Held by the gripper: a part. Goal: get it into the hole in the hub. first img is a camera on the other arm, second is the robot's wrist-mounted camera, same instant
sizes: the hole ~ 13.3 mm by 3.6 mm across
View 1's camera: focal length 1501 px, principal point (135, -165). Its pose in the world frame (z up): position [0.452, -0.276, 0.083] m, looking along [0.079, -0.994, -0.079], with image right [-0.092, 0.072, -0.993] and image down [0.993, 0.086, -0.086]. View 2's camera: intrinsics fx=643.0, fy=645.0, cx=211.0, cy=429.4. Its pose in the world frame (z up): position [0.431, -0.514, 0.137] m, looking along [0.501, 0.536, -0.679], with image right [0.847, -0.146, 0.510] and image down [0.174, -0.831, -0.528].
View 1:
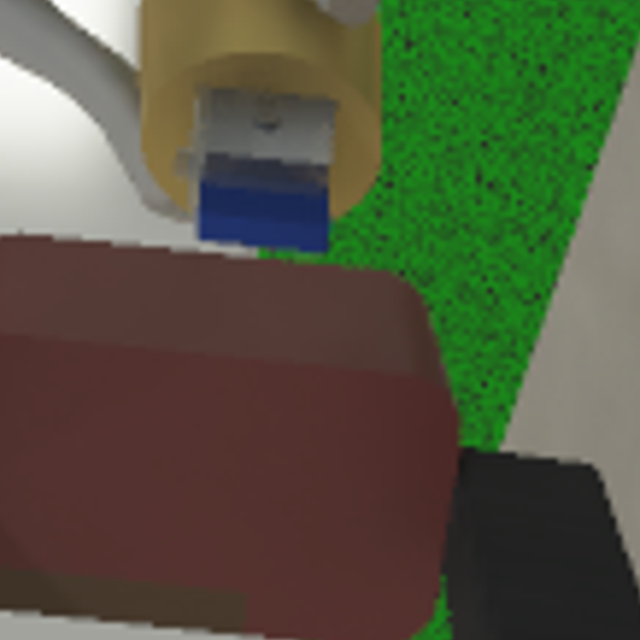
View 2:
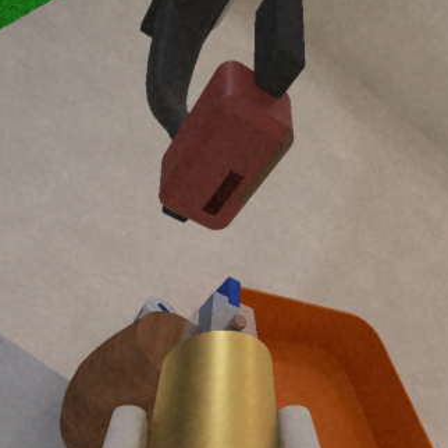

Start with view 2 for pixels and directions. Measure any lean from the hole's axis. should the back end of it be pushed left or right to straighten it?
right
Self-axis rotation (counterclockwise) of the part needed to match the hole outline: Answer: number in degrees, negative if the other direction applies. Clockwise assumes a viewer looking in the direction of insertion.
0
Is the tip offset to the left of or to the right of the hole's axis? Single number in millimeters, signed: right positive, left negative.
-1
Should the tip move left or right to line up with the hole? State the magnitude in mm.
1 mm right
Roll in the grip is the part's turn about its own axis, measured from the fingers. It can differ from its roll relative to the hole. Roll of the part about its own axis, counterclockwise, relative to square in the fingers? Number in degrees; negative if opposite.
-32
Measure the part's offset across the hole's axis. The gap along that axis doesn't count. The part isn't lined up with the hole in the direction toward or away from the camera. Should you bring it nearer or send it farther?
Nearer
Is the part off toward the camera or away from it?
away
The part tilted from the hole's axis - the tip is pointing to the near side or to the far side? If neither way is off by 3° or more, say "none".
none
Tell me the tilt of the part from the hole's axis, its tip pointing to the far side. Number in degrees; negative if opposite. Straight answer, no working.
-1
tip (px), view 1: (263, 233)
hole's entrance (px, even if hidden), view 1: (243, 397)
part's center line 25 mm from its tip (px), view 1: (260, 126)
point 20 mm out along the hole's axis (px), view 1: (235, 267)
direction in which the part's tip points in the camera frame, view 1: [-0.07, 0.22, -0.97]
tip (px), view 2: (219, 294)
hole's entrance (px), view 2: (222, 195)
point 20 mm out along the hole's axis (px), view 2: (222, 253)
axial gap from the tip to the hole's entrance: 30 mm
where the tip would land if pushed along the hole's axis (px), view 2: (220, 206)
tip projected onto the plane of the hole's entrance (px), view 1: (282, 415)
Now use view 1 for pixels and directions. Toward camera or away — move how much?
2 mm toward the camera.
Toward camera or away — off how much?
2 mm away from the camera.
